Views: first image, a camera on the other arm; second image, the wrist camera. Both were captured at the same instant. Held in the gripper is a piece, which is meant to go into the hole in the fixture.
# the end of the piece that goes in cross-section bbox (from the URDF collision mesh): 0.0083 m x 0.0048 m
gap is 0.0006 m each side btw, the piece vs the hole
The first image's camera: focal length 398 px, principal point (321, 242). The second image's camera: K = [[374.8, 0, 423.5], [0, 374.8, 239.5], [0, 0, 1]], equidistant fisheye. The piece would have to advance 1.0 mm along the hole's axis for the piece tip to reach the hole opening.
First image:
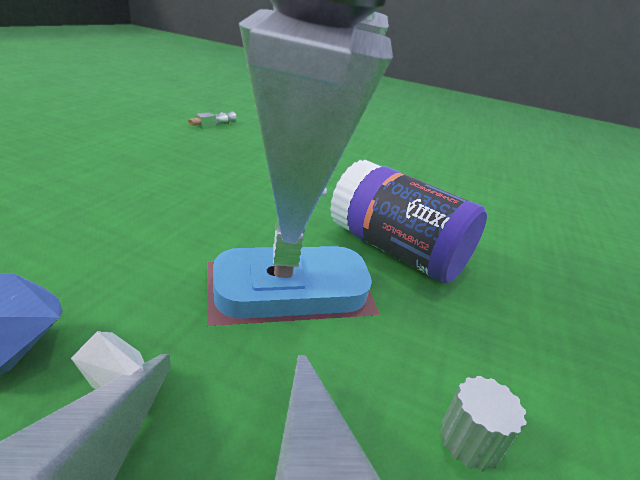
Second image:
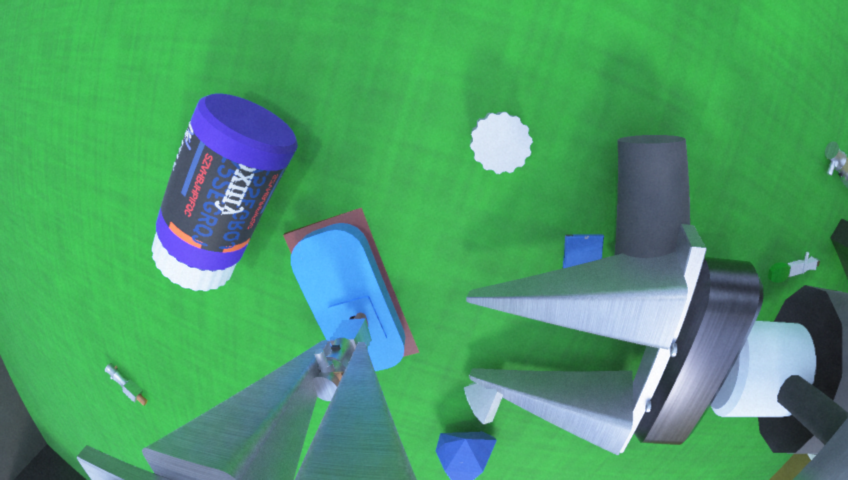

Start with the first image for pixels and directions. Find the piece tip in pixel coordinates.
(283, 274)

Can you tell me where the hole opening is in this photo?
(277, 270)

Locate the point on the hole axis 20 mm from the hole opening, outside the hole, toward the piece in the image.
(281, 235)

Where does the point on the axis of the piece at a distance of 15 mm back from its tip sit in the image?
(287, 245)

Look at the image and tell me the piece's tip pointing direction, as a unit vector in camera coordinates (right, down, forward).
[-0.16, 0.84, 0.52]

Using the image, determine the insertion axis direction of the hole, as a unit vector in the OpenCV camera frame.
[-0.16, 0.76, 0.63]

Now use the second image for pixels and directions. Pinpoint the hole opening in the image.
(357, 325)

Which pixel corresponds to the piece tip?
(362, 320)

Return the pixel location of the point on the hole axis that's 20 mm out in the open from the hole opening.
(348, 351)

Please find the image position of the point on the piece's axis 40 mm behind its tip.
(330, 377)

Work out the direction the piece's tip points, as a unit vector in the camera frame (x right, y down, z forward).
[0.14, -0.31, 0.94]

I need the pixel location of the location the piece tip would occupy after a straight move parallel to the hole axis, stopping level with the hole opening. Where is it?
(362, 319)

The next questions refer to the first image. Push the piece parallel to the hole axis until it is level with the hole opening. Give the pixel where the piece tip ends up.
(283, 276)

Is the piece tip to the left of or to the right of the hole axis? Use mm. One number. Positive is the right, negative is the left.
+2.7

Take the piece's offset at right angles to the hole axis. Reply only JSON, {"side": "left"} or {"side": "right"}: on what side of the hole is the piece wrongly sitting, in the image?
{"side": "right"}

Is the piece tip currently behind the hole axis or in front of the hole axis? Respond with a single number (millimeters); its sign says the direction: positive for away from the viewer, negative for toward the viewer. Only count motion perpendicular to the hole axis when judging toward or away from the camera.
-3.0

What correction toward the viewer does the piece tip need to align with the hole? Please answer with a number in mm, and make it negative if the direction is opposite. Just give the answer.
-3.0

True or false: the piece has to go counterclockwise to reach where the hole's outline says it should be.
True.

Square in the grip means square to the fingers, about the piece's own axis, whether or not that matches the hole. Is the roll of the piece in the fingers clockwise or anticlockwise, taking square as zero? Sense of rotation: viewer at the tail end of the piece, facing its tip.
Anticlockwise

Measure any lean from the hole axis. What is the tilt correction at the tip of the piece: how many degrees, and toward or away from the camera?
7° away from the camera

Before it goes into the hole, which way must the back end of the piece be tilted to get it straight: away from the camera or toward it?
The back end must be tilted 7° toward the camera.
